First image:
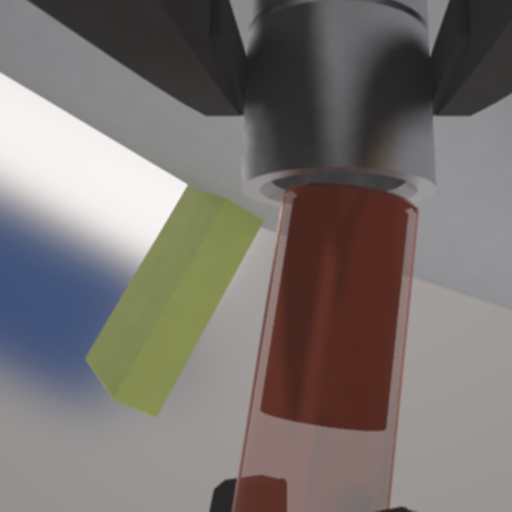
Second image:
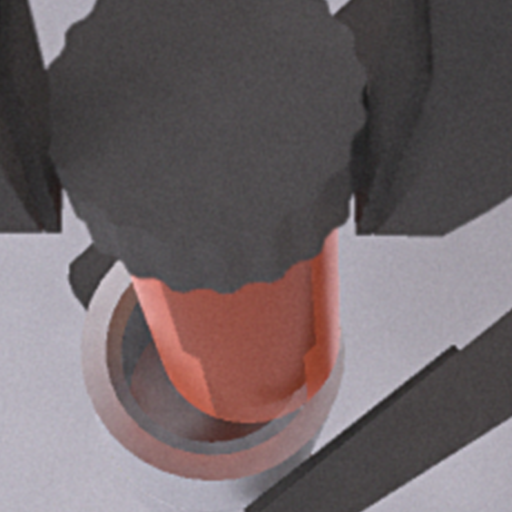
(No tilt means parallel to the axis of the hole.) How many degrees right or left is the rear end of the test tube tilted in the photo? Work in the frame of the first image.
8° left.
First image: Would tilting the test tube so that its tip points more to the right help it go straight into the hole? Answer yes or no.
no
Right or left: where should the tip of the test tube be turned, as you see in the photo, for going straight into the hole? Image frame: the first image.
left
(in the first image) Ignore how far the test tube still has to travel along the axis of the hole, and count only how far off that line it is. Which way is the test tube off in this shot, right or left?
It's off to the right.
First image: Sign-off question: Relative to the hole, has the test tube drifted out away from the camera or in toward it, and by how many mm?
In toward the camera, 4 mm
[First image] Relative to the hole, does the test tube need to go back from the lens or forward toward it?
Back from the lens, 4 mm.
